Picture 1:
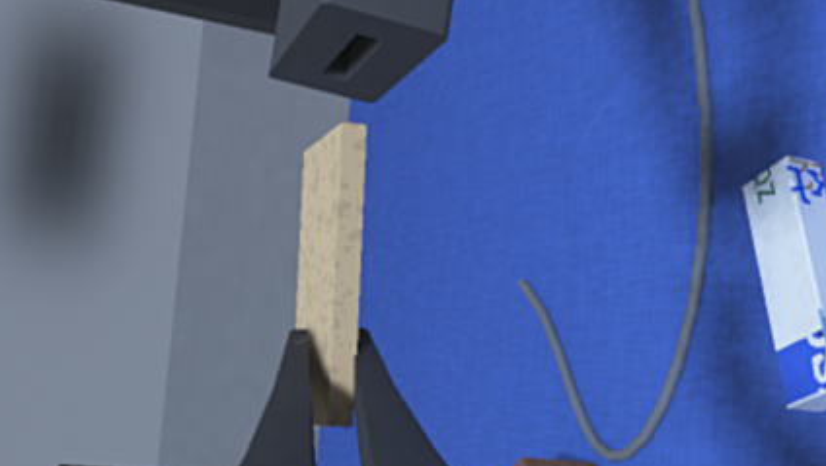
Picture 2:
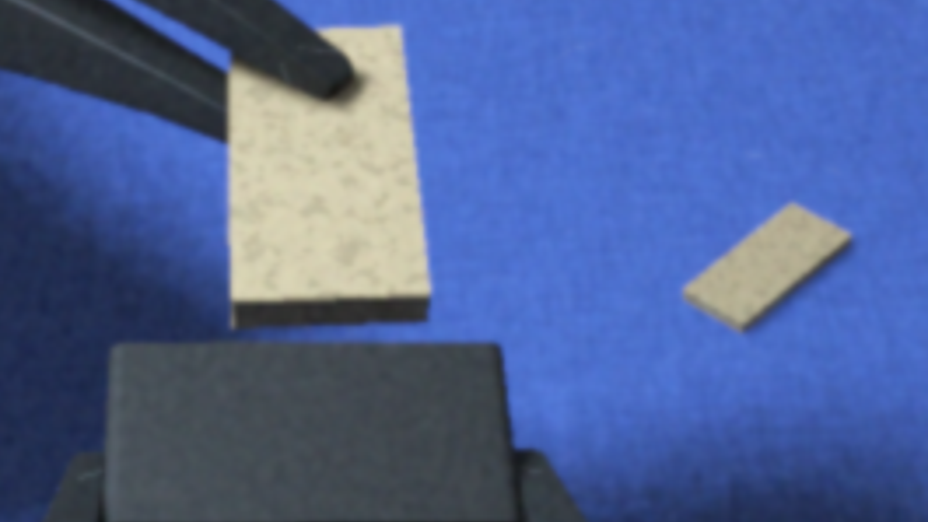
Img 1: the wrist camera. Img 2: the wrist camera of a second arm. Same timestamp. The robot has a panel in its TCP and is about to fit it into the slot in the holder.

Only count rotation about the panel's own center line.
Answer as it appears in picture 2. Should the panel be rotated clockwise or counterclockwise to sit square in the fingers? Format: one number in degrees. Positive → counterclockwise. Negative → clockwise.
-16
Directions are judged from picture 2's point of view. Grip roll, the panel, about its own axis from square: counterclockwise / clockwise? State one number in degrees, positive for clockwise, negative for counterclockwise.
-16
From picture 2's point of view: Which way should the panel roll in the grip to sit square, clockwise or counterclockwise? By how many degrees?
Clockwise, 16°
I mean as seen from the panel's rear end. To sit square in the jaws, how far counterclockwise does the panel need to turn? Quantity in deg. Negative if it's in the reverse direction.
16
